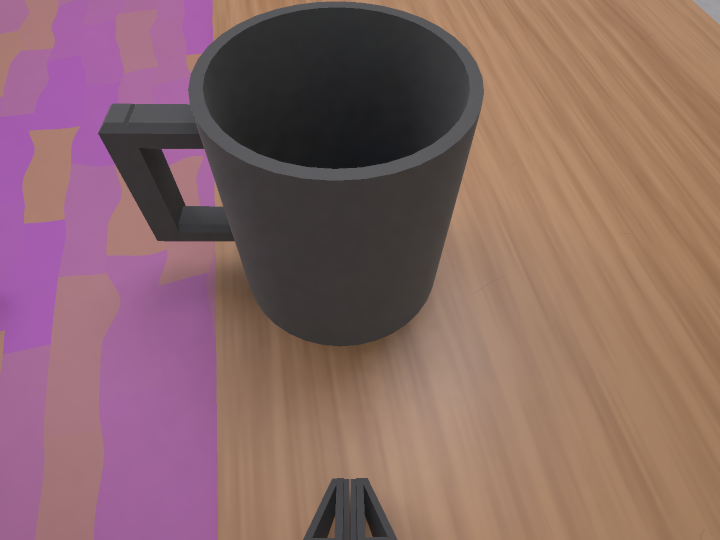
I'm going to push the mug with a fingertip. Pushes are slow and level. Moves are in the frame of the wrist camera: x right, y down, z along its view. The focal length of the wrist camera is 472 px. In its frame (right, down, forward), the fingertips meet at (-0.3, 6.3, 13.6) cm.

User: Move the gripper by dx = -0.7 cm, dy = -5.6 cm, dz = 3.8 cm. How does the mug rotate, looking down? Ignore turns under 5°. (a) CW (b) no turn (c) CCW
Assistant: b

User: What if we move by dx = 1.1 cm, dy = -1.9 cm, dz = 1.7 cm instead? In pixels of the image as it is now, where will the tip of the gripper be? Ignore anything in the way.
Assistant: (384, 407)

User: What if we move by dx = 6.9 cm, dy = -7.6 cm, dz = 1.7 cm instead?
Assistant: (564, 231)
